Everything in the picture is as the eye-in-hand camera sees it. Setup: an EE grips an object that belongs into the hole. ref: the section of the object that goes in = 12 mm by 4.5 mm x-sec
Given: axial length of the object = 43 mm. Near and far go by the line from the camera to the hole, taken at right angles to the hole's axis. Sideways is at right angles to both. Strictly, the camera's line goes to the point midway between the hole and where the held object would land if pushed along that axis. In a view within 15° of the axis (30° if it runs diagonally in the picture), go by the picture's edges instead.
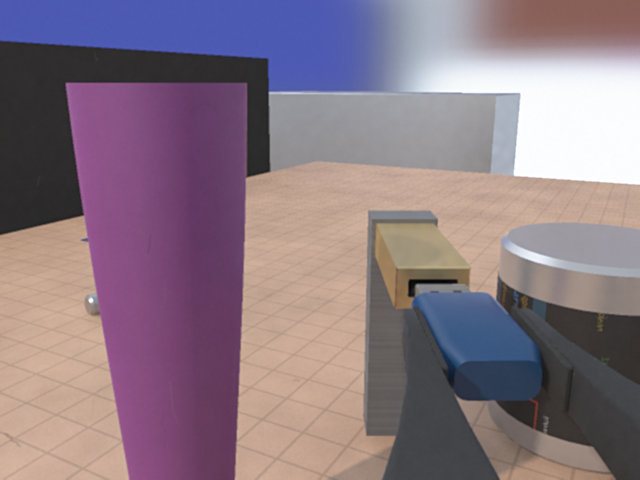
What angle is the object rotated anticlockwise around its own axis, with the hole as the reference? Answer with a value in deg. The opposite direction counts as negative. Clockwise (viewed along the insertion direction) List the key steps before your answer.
Across its leading end, its midline runs from (415, 293) to (465, 292)
Matched to the hole, that would run from (415, 293) to (465, 292)
So it's rolled about 0°
So: 0
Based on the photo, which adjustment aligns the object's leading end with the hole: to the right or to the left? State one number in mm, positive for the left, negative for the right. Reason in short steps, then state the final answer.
Leading end at (440, 292), hole at (432, 288)
Gap along the axis ≈ 5.1 mm
Pushed straight in, it lands at (435, 285)
Its miss has a component of 4.0 px to the right
Scale that way ≈ 4.07 px/mm
Offset = 4.0 / 4.07 = 1.0 mm
So: 1.0
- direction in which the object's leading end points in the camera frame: [-0.02, -0.25, 0.97]
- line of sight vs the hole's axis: 23°
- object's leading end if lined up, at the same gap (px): (436, 295)
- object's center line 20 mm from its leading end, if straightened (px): (460, 326)
